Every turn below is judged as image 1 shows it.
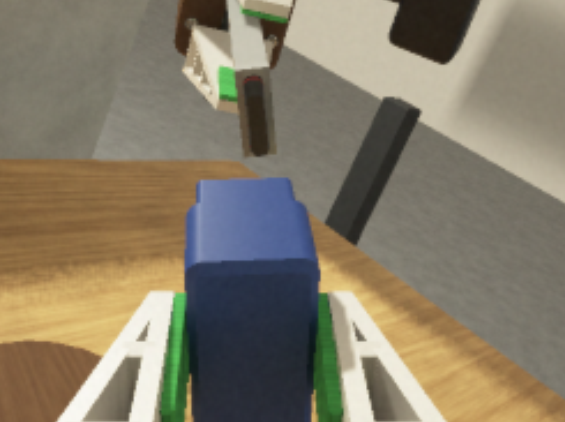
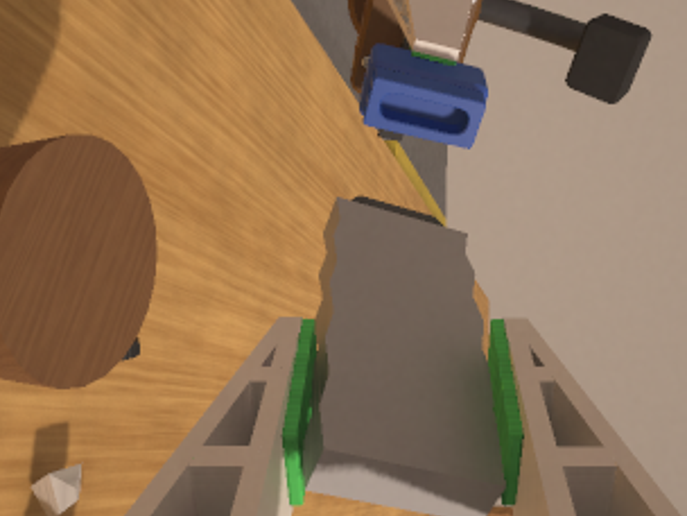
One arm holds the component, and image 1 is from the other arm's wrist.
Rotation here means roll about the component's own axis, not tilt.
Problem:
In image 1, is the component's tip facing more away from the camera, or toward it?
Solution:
Toward
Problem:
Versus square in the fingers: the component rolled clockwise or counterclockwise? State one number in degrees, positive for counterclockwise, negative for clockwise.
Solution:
+19.8
